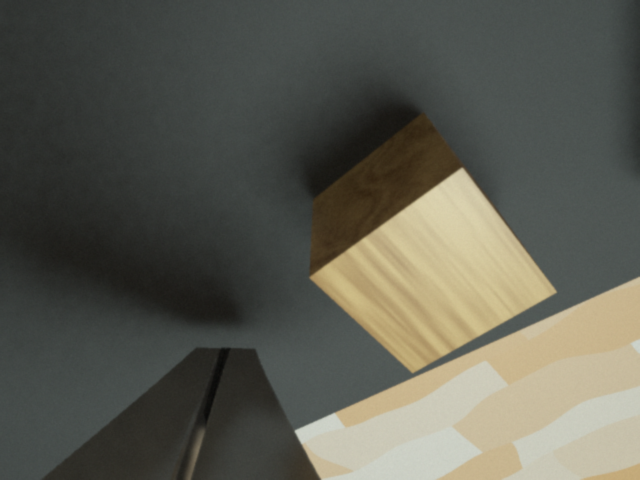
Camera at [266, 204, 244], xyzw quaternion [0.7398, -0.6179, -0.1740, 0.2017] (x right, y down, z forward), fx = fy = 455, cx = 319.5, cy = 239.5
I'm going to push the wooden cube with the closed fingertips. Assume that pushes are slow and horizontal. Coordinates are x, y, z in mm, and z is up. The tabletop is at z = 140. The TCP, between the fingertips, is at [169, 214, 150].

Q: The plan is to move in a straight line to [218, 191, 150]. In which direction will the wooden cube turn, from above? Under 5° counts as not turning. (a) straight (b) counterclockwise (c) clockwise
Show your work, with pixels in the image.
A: The push goes from [227, 355] to [341, 215].
In the image, it goes mostly up.
The center of mass is at [418, 239]. Projected to the push's height, it's at [413, 225].
The push's line passes left of the center of mass.
Pushing up, left of the center of mass, turns it clockwise.
Answer: c

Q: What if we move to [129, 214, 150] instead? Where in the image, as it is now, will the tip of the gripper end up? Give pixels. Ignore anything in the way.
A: [218, 441]

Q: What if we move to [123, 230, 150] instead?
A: [166, 447]

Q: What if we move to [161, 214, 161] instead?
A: [217, 404]

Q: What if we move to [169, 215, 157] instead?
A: [218, 371]
